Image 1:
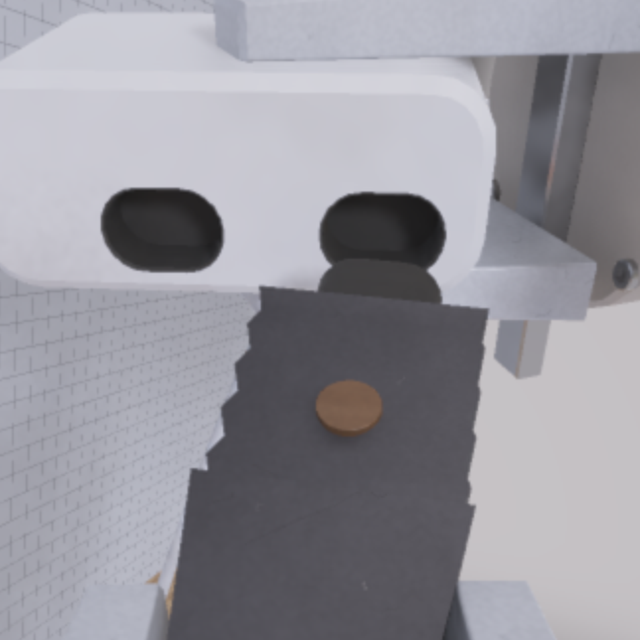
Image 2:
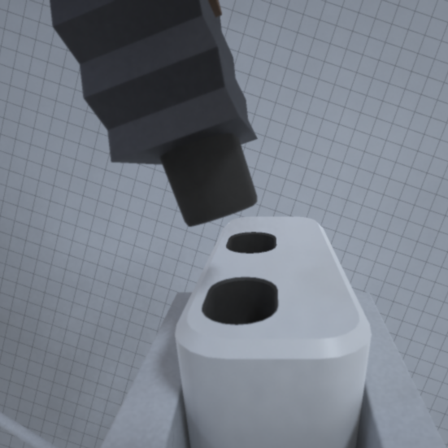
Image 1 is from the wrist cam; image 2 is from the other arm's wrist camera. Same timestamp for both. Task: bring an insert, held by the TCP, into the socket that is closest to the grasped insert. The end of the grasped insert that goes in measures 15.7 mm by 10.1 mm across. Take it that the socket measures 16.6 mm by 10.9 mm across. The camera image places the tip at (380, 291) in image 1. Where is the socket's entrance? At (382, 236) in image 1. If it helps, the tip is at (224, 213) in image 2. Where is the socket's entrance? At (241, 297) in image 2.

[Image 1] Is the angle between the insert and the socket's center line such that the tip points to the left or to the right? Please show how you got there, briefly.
Tip at (380, 291)
30 mm back along its center line: (343, 477)
If it were straight, that would be at (378, 415)
The difference has a component of 35.8 px to the left
At about 9.6 px/mm, that's 35.8 / 9.6 = 3.7 mm
Its tail end leans asin(3.7 / 30) = 7° that way, so its tip points to the right
=> Right
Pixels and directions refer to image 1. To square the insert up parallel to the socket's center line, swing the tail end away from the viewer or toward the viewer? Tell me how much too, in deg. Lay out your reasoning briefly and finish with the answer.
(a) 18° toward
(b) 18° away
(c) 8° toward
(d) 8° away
If it were straight, the insert would be seen about 23° from end-on
It's seen about 41° from end-on
Its tail end leans 41 - 23 = 18° away from the viewer, so its tip points toward the viewer
=> a
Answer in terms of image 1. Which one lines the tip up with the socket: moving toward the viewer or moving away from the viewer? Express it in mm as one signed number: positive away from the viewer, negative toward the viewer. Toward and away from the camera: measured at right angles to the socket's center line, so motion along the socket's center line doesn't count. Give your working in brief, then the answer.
Image 1: tip at (380, 291), socket at (382, 236)
Image 2: tip at (224, 213), socket at (241, 297)
Let g be the gap along the axis, d the offset away from image 1's camera, and s the offset to the right in image 1
s ≈ -0.1 mm
In image 1 it looks 6.6 mm out along the axis: 0.34 g + 0.94 d = 6.6
In image 2 it looks 12.4 mm out along the axis: 0.9 g + 0.03 d - 0.44 s = 12.4
Solving: g = 13.7 mm, d = 2.1 mm
=> -2.1
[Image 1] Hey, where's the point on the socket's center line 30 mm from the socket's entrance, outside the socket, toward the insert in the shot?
(380, 335)
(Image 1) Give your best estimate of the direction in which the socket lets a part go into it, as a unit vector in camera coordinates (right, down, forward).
[0.07, -0.63, 0.77]
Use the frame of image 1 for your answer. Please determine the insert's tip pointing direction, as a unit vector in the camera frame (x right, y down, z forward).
[0.18, -0.83, 0.53]
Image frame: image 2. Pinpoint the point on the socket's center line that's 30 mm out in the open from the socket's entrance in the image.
(232, 85)
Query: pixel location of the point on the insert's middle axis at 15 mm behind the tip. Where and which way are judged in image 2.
(186, 104)
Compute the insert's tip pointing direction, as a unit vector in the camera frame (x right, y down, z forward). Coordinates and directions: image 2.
[0.30, 0.90, 0.30]
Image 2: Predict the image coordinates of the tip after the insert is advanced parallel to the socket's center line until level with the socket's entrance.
(229, 297)
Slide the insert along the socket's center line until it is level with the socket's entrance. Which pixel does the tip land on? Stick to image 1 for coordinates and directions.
(381, 250)
